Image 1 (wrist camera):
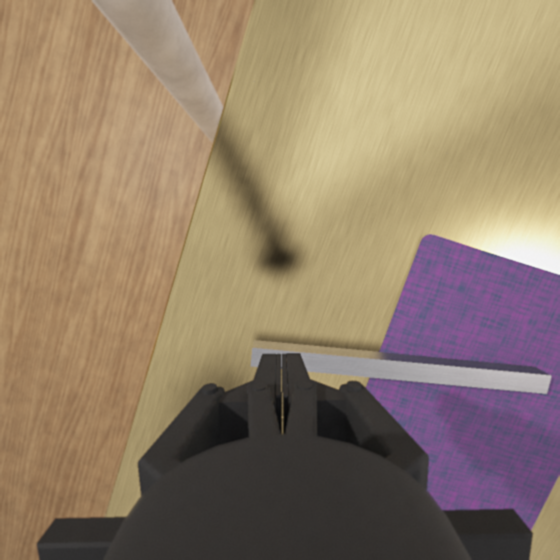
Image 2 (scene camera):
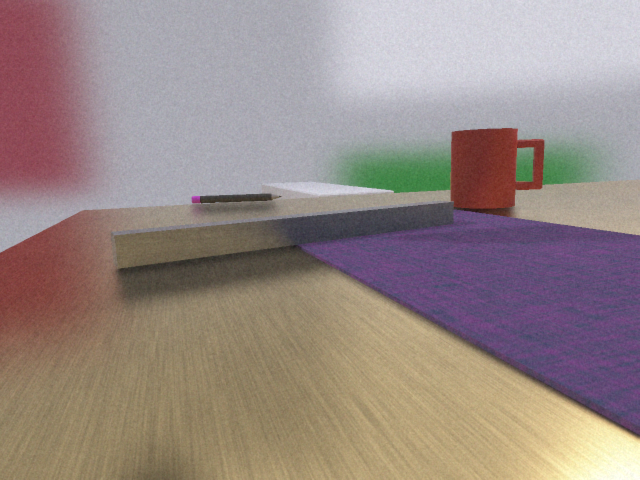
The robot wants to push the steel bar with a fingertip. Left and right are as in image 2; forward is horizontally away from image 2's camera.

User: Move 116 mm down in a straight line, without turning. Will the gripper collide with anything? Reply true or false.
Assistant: false
